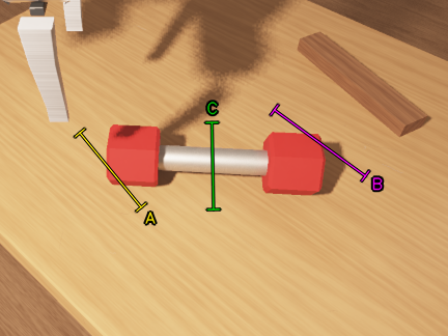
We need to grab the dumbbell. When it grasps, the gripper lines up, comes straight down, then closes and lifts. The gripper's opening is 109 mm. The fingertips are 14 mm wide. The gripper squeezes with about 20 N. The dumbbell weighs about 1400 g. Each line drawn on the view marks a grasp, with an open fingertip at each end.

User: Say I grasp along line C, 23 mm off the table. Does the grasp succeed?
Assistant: Yes
